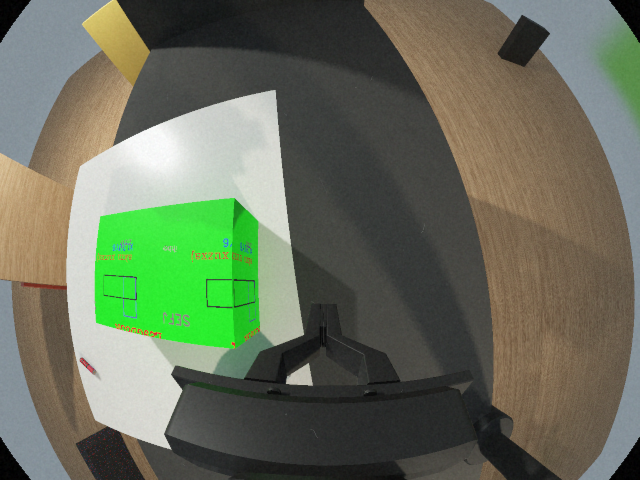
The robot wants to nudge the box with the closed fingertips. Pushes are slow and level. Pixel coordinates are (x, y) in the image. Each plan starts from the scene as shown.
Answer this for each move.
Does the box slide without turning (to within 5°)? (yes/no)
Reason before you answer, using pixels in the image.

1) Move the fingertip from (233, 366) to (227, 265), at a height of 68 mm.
Center of mass: (169, 273)
Looking along the push, its line passes 84 mm right of the center of mass.
Pushing on the right turns it counterclockwise.
Answer: no

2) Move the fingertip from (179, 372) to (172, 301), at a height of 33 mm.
Center of mass: (169, 273)
Looking along the push, its line passes 2 mm right of the center of mass.
That leaves almost no lever to turn it.
Answer: yes
